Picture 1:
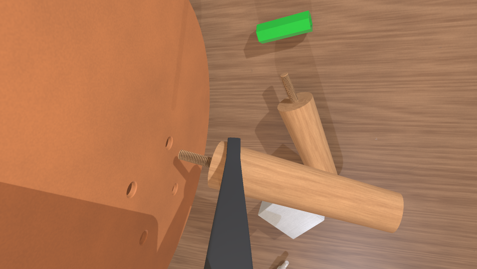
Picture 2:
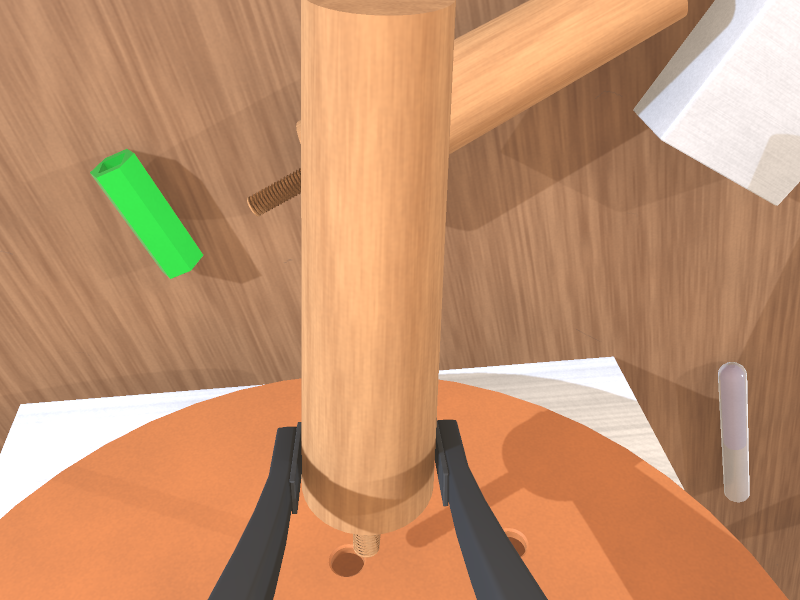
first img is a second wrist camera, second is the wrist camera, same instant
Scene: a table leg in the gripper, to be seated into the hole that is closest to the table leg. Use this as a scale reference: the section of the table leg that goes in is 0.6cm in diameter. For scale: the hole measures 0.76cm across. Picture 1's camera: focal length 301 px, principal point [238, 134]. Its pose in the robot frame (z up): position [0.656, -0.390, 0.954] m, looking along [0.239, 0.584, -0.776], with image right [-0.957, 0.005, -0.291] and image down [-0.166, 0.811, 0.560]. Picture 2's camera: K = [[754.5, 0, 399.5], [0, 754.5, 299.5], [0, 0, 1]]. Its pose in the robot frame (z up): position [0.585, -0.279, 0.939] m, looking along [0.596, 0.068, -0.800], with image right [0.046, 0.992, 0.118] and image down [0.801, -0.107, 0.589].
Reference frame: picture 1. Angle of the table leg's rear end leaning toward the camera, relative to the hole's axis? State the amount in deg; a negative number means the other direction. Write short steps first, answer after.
If it were straight, the table leg would be seen about 68° from end-on
It's seen about 69° from end-on
Its rear end leans 69 - 68 = 1° away from the camera, so its leading end points toward the camera
Final answer: -1
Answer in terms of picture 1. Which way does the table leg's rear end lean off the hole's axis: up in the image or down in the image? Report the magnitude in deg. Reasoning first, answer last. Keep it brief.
Leading end at [180, 154]
50 mm back along its center line: [265, 177]
If it were straight, that would be at [266, 174]
The difference has a component of 2.9 px down in the image
At about 1.89 px/mm, that's 2.9 / 1.89 = 1.5 mm
Its rear end leans asin(1.5 / 50) = 2° that way, so its leading end points up in the image
Final answer: down, 2°
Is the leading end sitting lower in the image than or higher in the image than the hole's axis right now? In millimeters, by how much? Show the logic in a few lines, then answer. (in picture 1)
Leading end at [180, 154], hole at [169, 143]
Gap along the axis ≈ 7.5 mm
Pushed straight in, it lands at [168, 151]
Its miss has a component of 8.3 px down in the image
Scale that way ≈ 1.76 px/mm
Offset = 8.3 / 1.76 = 4.7 mm
Final answer: lower, 4.7 mm
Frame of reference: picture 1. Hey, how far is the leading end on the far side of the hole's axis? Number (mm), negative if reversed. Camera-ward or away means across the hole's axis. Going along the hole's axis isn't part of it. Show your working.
Picture 1: leading end at [180, 154], hole at [169, 143]
Picture 2: leading end at [366, 546], hole at [347, 560]
Let g be the gap along the axis, d the offset away from picture 1's camera, and s the offset downward in picture 1
s ≈ 4.7 mm
In picture 1 it looks 7.3 mm out along the axis: 0.91 g + 0.41 d - 0.01 s = 7.3
In picture 2 it looks 4.3 mm across the axis (right is positive): 0.68 d + 0.73 s = 4.3
Solving: g = 7.5 mm, d = 1.3 mm
Final answer: +1.3
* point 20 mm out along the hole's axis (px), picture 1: [201, 150]
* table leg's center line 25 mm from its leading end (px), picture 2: [368, 469]
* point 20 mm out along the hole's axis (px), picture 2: [343, 503]
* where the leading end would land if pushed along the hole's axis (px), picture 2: [367, 567]
